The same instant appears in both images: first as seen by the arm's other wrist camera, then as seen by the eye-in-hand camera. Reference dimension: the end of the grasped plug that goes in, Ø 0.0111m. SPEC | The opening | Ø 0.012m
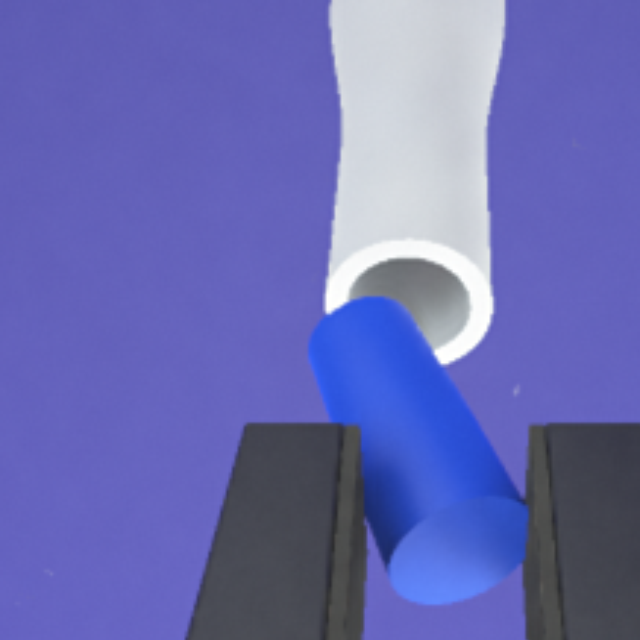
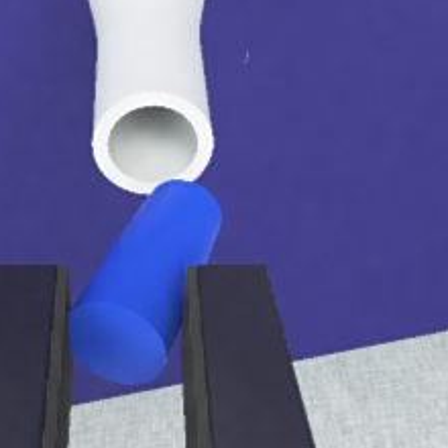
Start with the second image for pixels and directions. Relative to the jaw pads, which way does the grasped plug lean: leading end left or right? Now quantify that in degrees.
Right, 20°
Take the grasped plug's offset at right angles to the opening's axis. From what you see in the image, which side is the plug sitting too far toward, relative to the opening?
The right
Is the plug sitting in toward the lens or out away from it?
out
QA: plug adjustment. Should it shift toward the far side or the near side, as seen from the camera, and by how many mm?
Near side, 4 mm
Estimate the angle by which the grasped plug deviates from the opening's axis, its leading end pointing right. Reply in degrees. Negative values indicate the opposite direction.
20
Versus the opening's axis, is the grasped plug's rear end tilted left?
Yes
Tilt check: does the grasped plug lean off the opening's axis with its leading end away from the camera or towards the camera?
Away
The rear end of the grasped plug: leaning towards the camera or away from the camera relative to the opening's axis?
Towards
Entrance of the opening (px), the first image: (408, 307)
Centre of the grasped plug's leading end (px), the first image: (361, 341)
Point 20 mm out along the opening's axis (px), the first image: (404, 459)
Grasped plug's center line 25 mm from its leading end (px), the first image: (462, 549)
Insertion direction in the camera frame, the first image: [0.00, -0.71, 0.70]
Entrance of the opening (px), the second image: (152, 145)
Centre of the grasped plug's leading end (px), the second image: (184, 212)
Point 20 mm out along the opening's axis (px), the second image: (156, 240)
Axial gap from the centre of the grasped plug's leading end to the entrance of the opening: 9 mm
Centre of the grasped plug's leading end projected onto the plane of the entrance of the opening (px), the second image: (180, 170)
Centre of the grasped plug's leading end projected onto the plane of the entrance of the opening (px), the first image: (366, 274)
